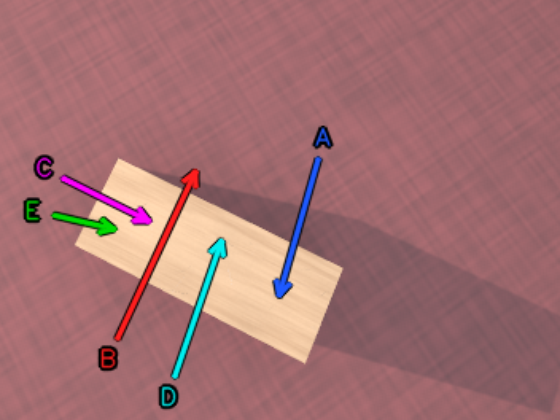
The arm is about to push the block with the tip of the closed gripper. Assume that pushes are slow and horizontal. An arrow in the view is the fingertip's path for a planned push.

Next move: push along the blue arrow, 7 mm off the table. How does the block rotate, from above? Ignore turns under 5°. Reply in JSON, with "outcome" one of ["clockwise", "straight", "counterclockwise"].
{"outcome": "clockwise"}
